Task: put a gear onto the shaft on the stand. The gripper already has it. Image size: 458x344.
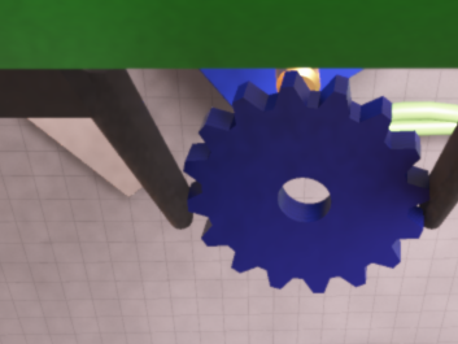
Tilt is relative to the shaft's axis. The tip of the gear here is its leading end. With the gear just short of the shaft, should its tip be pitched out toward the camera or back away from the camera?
Out toward the camera
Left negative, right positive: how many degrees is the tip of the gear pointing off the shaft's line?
9°
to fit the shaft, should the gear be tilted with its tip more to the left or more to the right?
left
